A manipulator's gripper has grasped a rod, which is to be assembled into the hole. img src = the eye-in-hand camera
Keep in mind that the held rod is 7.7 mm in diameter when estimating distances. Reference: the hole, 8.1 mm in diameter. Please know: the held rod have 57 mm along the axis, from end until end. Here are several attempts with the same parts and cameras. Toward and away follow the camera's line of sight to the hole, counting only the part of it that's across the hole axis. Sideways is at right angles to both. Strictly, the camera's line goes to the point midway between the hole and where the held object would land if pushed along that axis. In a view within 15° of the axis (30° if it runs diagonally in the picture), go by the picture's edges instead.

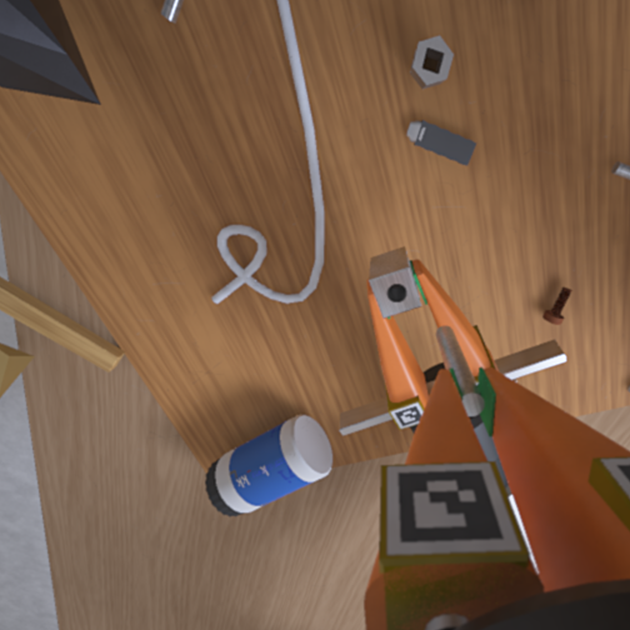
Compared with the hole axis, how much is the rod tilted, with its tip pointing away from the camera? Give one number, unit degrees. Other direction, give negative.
5.7
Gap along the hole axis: 0.5 mm

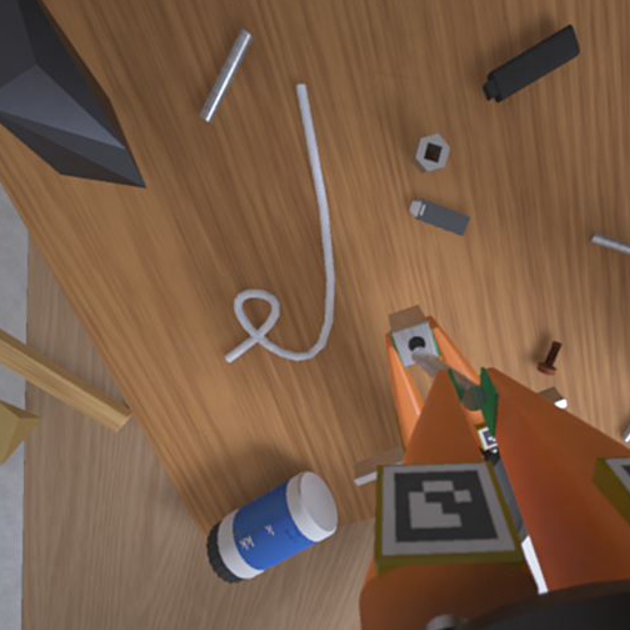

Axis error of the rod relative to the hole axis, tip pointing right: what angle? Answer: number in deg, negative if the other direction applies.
-10.6

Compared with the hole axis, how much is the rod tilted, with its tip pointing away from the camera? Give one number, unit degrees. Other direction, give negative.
4.7
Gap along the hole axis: 9.7 mm

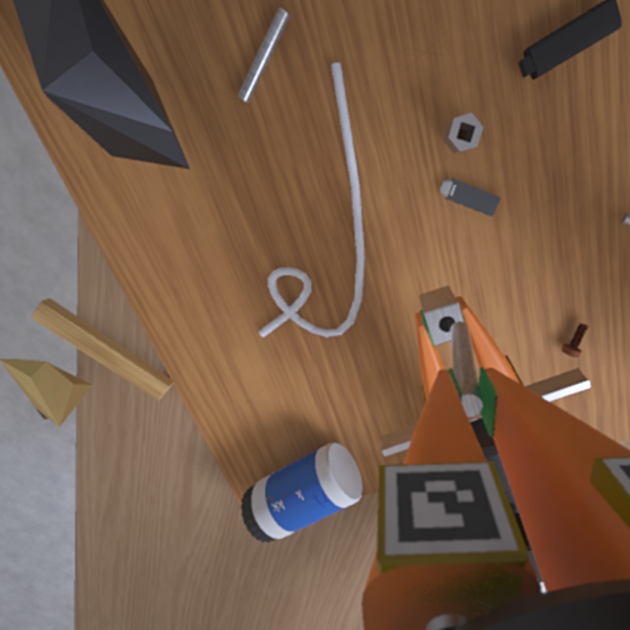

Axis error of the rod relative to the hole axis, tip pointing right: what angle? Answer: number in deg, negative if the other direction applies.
7.1
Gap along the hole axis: 19.3 mm

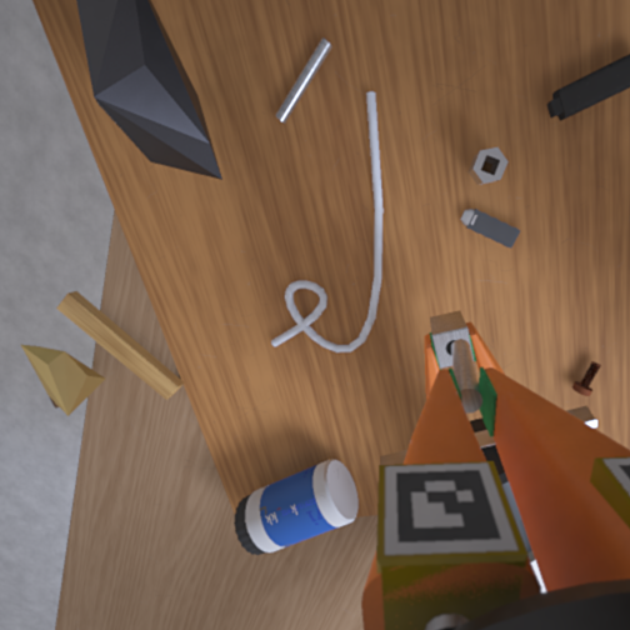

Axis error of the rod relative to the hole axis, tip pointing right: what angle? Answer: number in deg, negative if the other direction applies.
2.6

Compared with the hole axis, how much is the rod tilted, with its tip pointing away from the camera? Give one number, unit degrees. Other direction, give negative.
4.8
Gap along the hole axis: 15.7 mm

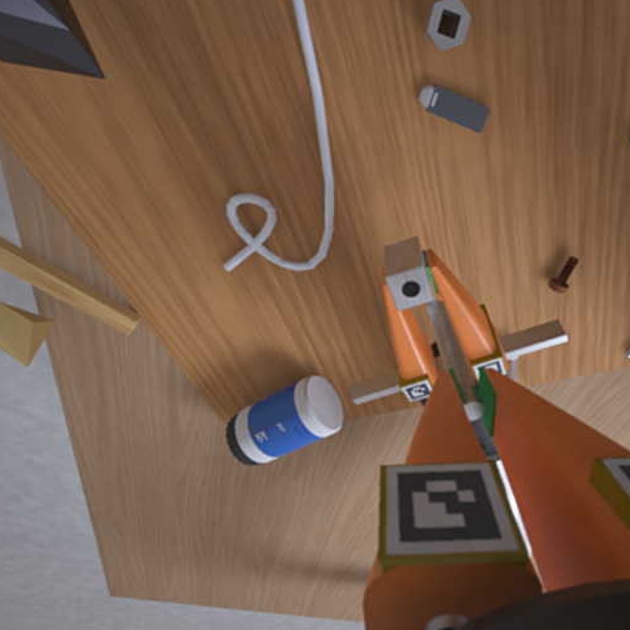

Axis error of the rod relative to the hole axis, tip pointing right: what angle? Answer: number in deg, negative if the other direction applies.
-4.1
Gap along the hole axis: 10.3 mm

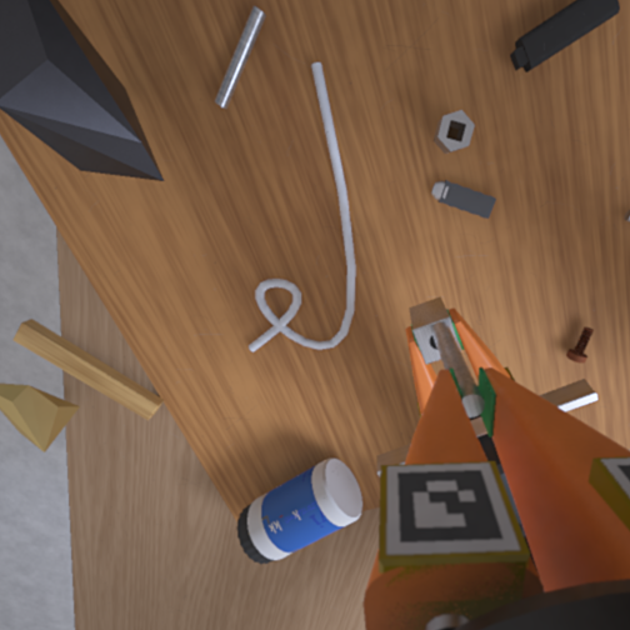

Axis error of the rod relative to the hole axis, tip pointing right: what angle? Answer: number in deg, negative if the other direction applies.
-1.1

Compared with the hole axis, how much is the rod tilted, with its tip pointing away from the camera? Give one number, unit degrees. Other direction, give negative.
-2.6
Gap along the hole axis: 1.9 mm

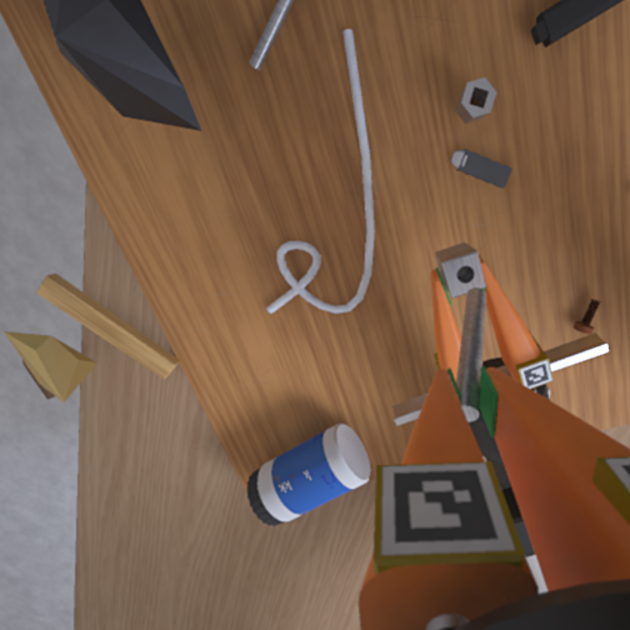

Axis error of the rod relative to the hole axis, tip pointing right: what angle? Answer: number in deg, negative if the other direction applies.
12.1

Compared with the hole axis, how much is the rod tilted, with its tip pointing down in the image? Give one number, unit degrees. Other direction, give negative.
-23.0
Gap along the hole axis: 27.9 mm

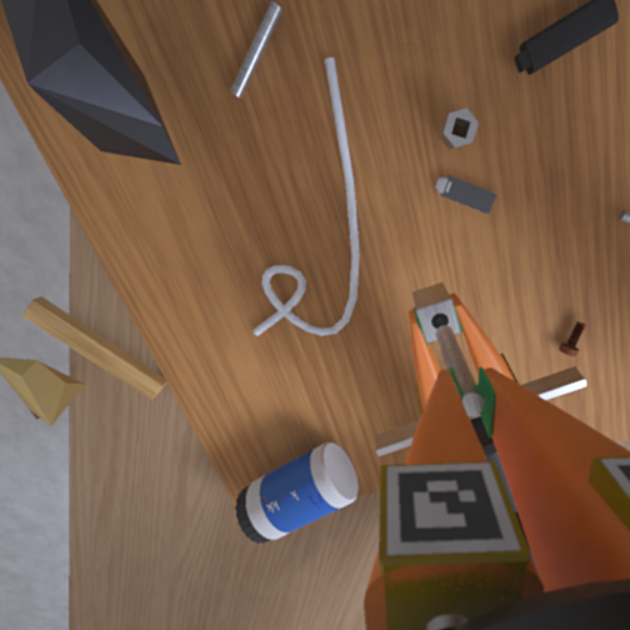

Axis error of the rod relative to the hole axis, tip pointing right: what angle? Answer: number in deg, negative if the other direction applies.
0.0

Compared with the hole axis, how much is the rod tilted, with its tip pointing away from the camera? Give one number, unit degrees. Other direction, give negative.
0.0
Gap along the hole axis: 16.4 mm
